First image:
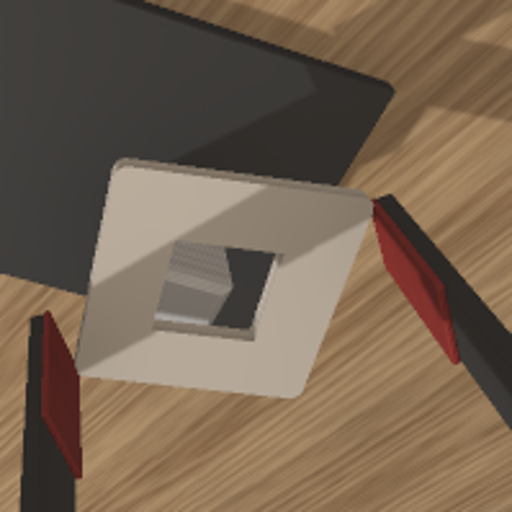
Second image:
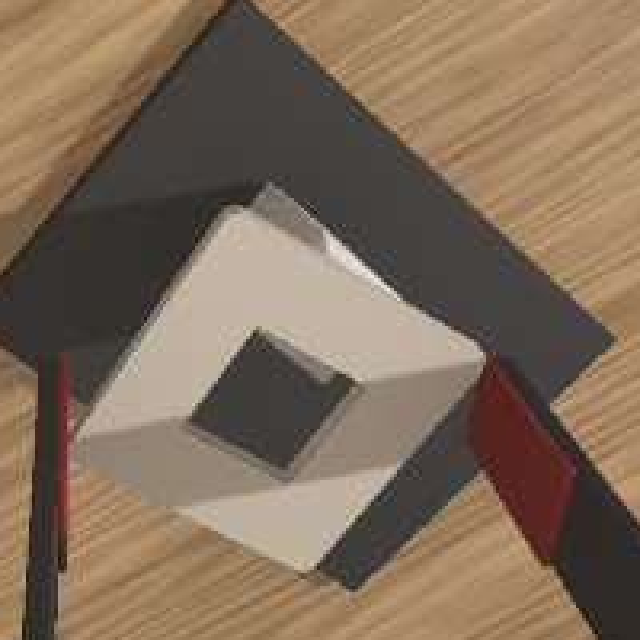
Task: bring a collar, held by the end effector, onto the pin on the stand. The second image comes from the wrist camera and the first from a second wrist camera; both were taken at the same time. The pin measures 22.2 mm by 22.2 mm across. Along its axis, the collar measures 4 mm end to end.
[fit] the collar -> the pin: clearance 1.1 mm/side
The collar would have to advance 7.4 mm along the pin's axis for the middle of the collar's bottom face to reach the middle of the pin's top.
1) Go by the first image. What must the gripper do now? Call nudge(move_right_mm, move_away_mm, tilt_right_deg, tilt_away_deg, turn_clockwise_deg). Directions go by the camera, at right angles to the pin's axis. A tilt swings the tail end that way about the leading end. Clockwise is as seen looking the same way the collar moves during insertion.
nudge(-10.1, 14.6, -4, 4, 9)
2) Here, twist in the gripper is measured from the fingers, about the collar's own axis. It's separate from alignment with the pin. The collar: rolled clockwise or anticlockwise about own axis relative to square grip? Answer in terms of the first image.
clockwise
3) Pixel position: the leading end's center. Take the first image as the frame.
[212, 282]
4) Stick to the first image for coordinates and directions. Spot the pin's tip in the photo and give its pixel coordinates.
[174, 313]
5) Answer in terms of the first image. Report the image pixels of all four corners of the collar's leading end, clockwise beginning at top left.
[115, 155], [370, 190], [294, 387], [72, 363]
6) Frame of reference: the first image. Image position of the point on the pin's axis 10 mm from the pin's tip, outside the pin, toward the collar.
[177, 342]
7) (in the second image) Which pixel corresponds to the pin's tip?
[328, 315]
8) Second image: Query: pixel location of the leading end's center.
[269, 396]
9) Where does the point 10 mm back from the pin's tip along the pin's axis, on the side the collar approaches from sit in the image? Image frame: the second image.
[346, 336]
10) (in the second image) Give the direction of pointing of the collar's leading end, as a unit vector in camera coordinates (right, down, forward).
[-0.02, -0.42, 0.91]
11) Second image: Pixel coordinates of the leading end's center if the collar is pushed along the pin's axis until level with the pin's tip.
[258, 378]
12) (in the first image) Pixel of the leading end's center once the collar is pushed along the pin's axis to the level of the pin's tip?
[208, 261]
